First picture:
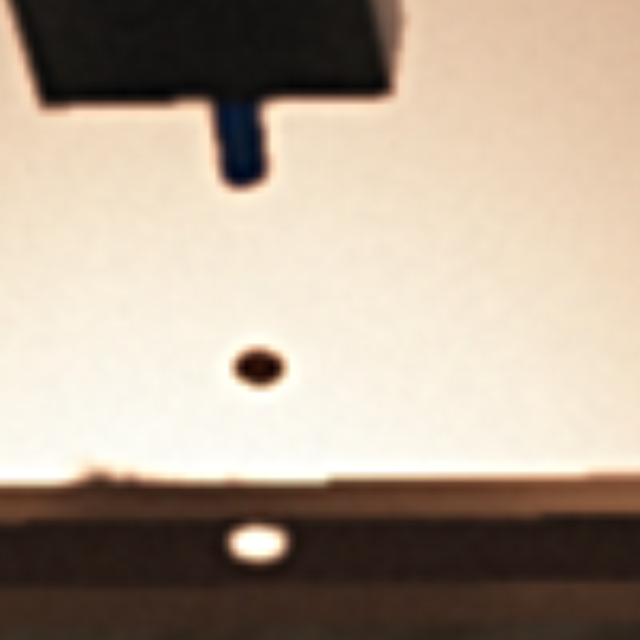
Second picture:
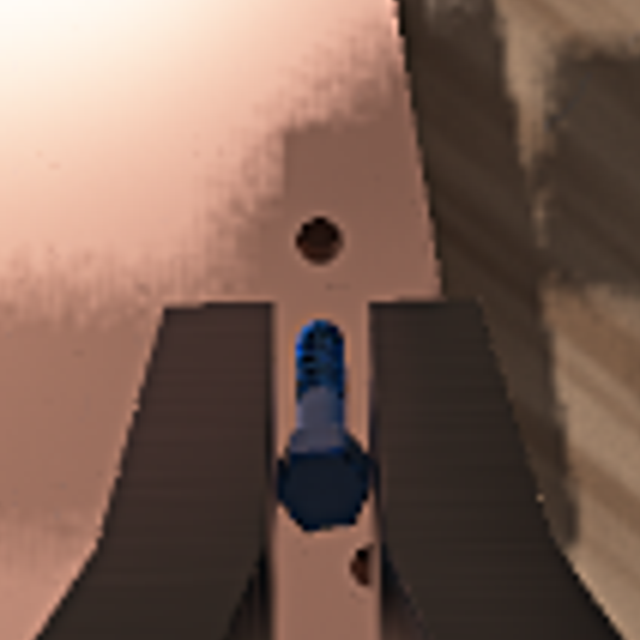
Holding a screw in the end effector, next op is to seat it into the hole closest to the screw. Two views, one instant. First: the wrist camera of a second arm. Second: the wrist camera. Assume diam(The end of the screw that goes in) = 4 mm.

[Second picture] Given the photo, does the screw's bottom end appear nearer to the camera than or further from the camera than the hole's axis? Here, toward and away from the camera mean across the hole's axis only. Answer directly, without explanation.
further
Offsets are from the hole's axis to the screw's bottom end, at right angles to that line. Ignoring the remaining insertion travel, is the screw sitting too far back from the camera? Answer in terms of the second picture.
Yes.
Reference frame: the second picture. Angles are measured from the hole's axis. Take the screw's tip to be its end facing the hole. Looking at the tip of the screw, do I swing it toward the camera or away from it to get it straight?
Away
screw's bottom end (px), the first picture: (244, 173)
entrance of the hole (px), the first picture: (259, 367)
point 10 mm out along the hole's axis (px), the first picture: (262, 275)
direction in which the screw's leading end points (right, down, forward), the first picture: [0.10, 0.63, 0.77]
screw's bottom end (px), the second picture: (320, 341)
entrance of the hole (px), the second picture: (319, 241)
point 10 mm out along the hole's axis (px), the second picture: (320, 279)
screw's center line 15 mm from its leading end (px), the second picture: (322, 441)
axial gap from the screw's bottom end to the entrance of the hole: 20.2 mm
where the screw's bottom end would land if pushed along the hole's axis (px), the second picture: (319, 257)
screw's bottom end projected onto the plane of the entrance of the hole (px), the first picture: (239, 365)
